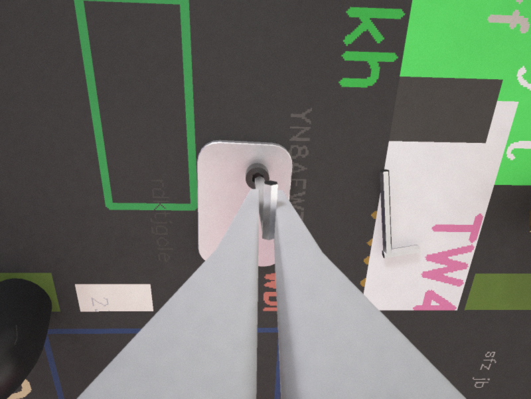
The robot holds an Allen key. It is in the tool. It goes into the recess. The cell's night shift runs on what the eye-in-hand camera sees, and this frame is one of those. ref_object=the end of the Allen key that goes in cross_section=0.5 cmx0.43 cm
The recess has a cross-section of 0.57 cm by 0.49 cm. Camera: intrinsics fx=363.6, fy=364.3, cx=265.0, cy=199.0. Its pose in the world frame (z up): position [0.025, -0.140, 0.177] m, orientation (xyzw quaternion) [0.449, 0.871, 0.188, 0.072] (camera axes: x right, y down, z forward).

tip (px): [259, 180]
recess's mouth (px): [257, 178]
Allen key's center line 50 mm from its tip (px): [268, 229]
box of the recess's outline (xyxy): [252, 173, 262, 184]
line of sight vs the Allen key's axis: 20°
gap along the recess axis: 3 mm
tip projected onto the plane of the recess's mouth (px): [259, 178]

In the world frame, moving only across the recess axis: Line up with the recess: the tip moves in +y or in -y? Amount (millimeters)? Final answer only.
-y, 1 mm

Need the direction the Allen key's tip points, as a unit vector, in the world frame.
[0.02, -0.03, -1.00]

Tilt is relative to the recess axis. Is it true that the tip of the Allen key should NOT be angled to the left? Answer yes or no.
yes

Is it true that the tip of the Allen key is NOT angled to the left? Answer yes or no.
no

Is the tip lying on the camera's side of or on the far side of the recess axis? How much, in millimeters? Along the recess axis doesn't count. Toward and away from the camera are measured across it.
0 mm

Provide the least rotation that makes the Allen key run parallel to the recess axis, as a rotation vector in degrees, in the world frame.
[2, 1, 0]
